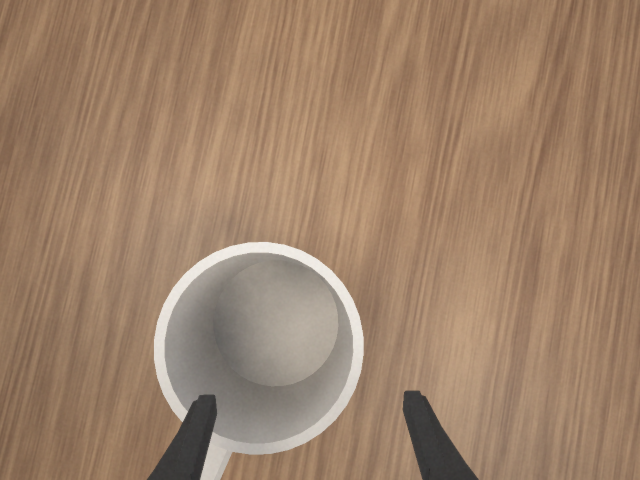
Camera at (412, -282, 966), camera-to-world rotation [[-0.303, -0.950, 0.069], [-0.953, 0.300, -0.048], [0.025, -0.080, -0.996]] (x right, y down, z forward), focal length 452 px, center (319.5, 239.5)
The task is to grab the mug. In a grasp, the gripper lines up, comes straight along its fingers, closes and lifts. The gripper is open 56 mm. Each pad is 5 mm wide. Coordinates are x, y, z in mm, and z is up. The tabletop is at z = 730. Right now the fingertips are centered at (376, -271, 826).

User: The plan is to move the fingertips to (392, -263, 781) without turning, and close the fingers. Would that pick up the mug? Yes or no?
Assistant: No

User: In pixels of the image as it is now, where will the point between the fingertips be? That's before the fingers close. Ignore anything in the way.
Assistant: (280, 339)

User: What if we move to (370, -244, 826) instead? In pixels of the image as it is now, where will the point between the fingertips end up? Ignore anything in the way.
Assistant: (232, 450)

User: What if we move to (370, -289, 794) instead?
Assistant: (362, 378)
